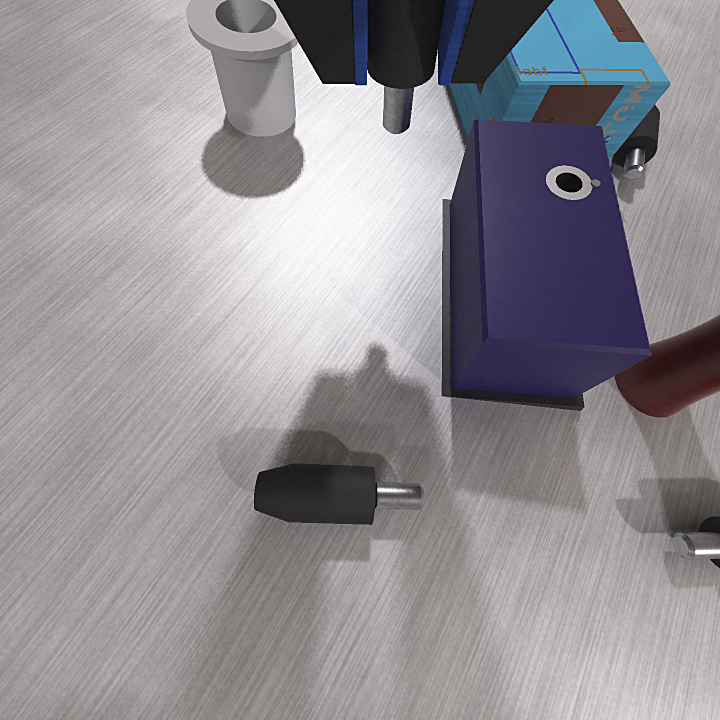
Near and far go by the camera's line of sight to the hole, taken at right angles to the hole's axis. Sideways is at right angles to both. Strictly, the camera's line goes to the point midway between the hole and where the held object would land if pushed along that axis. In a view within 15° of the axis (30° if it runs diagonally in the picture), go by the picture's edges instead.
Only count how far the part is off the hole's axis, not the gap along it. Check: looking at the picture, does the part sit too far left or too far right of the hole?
Too far left
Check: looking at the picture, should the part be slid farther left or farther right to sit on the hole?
Farther right
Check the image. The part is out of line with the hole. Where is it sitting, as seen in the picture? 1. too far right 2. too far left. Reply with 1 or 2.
2
